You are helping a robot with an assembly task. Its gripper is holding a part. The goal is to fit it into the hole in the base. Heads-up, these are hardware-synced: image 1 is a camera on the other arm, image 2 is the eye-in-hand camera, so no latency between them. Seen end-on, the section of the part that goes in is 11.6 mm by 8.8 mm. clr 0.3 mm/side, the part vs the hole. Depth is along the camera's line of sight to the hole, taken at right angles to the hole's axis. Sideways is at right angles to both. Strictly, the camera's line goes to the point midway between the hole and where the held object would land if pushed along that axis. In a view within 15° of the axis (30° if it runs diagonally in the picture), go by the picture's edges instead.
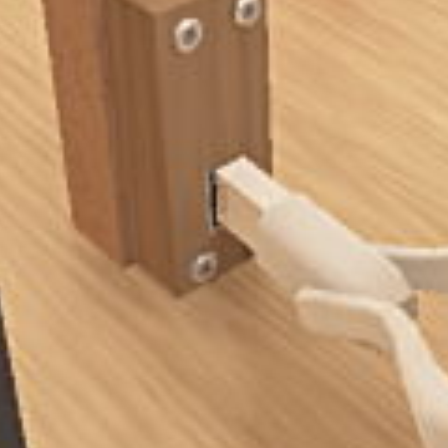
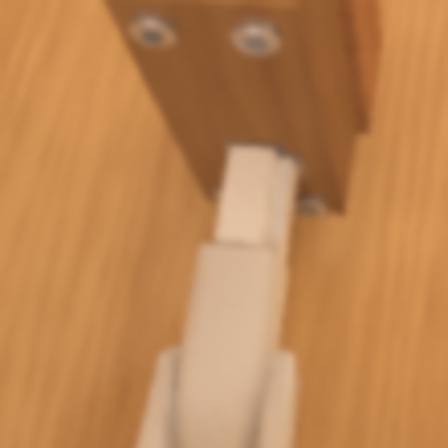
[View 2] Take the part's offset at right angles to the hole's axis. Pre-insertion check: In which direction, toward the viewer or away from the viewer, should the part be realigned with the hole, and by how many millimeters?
Away from the viewer, 1.8 mm
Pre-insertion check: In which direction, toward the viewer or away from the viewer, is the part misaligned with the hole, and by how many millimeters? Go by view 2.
Toward the viewer, 1.8 mm
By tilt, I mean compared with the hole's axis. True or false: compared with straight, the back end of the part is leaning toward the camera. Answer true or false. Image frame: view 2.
false
